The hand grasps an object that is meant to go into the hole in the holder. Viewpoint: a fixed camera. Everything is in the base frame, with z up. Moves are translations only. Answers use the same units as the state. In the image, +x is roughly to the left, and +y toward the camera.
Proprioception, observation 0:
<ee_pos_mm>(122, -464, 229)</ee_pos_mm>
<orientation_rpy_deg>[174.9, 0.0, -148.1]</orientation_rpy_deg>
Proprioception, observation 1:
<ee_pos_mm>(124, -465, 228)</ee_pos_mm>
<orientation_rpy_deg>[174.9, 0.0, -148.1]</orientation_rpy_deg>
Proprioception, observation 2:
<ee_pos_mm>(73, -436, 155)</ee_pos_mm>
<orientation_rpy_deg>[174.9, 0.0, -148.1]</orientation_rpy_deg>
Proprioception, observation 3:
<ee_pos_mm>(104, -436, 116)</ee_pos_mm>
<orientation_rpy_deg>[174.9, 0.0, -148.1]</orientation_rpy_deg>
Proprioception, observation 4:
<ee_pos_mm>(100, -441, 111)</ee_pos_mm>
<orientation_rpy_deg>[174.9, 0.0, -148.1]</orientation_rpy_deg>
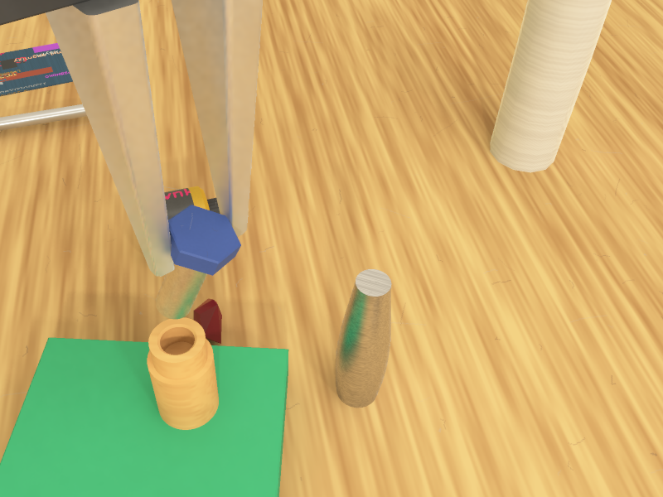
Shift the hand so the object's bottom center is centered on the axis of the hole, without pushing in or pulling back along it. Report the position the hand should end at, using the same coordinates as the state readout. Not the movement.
(101, -442, 111)
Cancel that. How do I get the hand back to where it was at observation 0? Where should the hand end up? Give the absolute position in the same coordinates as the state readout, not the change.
(122, -464, 229)
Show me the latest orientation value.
[174.9, 0.0, -148.1]
